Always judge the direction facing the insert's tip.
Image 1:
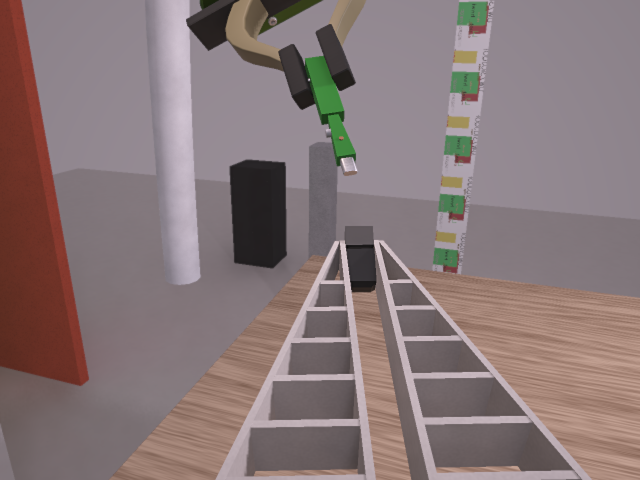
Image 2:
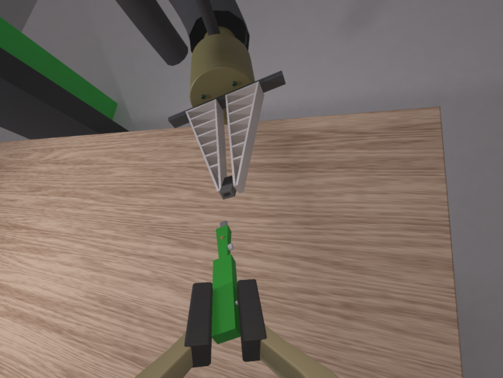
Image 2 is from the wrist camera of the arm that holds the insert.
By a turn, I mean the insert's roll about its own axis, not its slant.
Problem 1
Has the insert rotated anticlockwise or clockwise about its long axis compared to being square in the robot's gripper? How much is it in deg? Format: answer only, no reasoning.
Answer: 22.7 degrees clockwise

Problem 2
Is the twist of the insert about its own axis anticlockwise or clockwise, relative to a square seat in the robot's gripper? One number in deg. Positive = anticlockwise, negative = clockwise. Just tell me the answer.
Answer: -22.7
